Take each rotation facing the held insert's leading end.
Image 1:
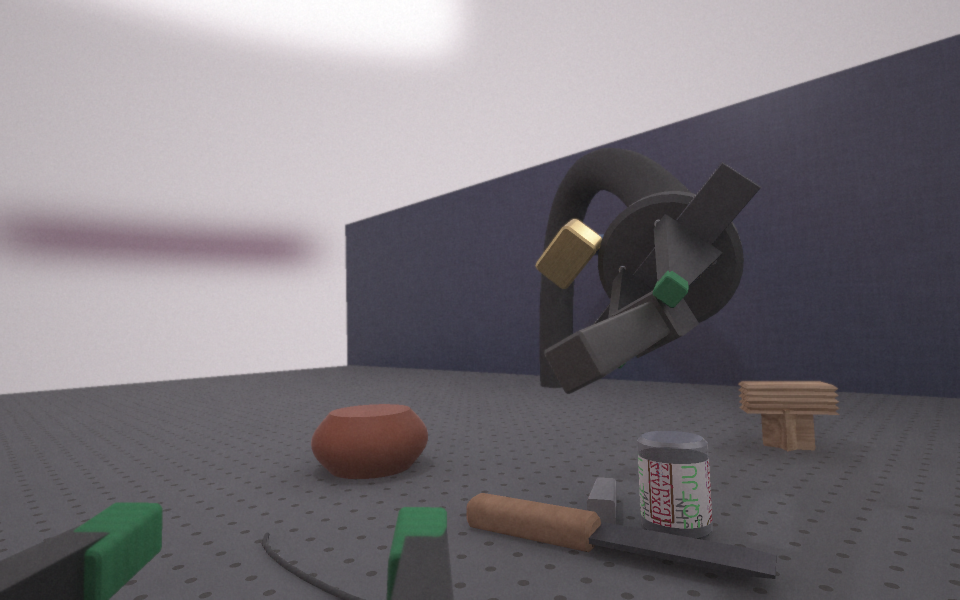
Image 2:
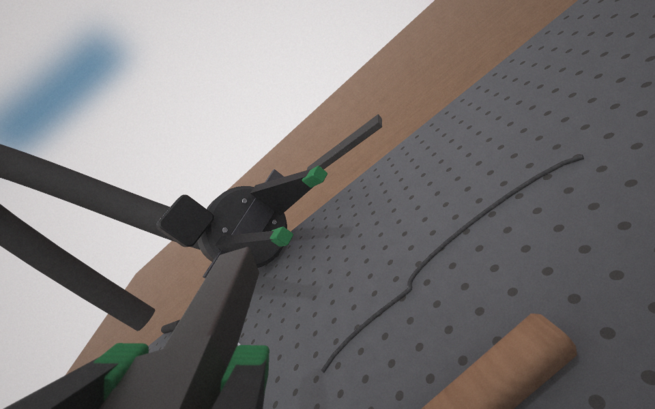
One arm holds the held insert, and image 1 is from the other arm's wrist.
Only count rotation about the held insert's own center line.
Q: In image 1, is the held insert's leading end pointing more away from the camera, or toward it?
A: toward

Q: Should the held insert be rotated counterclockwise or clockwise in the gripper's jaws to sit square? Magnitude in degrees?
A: counterclockwise, 20°
